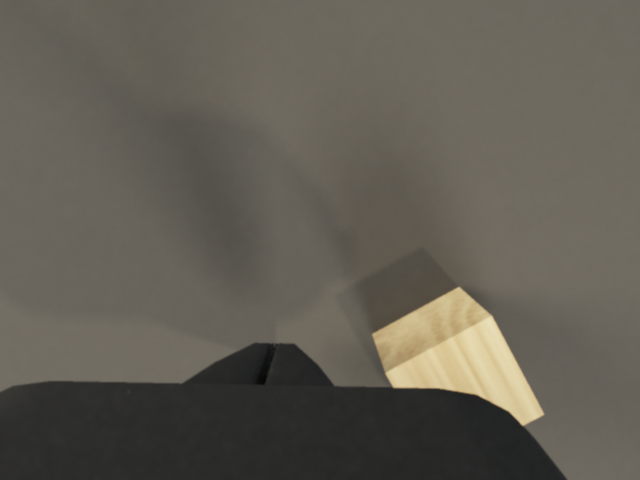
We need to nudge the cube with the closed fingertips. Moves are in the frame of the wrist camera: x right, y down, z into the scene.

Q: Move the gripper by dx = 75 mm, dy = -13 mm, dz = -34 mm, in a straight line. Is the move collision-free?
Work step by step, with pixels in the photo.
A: Path of the gripper's tip: (274, 365) to (586, 344)
Height above the table: 15 mm to 48 mm
After 27 mm, a finger hits the cube at (386, 372).
Answer: No.

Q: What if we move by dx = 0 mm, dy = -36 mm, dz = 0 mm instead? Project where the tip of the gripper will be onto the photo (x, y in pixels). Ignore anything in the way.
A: (274, 241)

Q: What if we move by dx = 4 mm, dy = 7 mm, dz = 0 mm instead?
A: (288, 391)

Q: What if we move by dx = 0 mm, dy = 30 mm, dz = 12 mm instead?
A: (277, 451)
